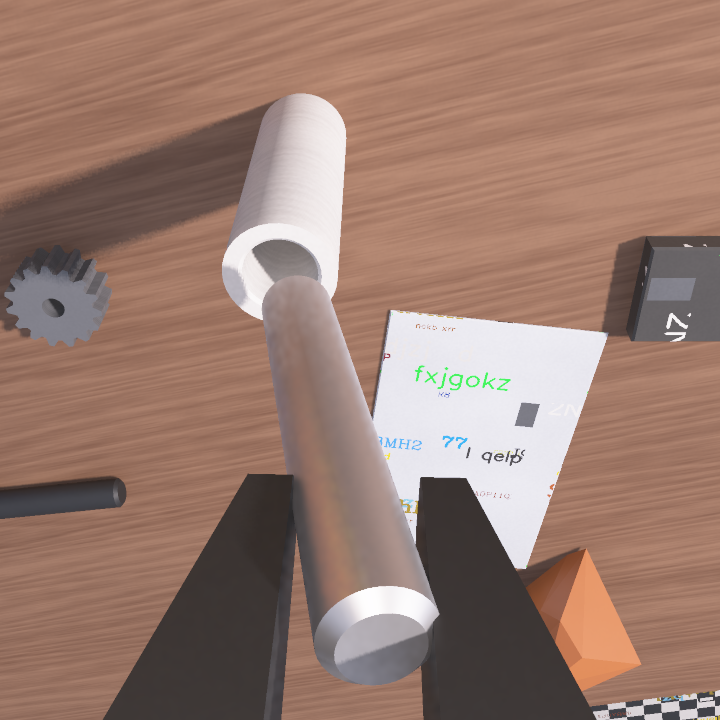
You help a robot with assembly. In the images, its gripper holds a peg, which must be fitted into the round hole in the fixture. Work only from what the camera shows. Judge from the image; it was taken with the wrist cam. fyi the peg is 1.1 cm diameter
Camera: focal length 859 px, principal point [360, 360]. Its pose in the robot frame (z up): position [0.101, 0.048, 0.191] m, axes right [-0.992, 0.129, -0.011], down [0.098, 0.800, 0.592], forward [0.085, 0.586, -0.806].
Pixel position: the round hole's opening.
[279, 275]

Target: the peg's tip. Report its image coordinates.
[295, 304]

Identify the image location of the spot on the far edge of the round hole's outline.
[275, 306]

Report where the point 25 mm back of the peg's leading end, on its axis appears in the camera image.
[313, 377]

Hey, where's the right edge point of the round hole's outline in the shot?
[317, 281]

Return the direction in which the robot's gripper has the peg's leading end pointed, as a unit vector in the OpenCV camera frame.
[-0.16, -0.44, 0.88]

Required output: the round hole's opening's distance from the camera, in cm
14.9 cm

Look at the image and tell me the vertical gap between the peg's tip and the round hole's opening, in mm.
13.0

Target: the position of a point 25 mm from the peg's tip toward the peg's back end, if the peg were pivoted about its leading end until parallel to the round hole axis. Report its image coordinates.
[282, 404]

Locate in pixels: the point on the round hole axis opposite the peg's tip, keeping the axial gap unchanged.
[272, 316]

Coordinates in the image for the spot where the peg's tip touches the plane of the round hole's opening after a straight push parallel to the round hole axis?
[301, 263]

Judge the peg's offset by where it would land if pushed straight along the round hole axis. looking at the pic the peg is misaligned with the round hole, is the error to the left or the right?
to the right

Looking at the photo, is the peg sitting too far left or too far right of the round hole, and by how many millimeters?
Too far right, 3.3 mm

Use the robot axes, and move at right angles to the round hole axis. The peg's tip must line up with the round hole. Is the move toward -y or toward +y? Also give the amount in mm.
1.8 mm +y

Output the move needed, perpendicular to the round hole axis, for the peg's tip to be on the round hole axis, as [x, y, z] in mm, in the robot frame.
[4.0, 1.8, 0.0]

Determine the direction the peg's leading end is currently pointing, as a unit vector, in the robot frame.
[0.19, 0.14, -0.97]

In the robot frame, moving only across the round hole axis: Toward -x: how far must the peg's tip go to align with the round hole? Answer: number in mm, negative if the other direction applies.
-4.0

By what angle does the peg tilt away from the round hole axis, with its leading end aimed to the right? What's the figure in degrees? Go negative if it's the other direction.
-8

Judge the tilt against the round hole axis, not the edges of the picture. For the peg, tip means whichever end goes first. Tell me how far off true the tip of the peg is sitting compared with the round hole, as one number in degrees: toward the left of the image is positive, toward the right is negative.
8°

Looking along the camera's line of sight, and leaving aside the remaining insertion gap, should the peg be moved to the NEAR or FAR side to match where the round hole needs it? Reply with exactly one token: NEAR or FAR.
FAR

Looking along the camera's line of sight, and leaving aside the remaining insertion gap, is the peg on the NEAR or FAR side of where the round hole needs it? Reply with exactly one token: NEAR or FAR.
NEAR

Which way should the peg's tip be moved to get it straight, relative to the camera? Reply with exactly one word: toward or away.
toward

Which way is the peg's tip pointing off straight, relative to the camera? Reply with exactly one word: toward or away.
away

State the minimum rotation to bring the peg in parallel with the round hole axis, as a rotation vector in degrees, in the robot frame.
[-8, 11, 0]
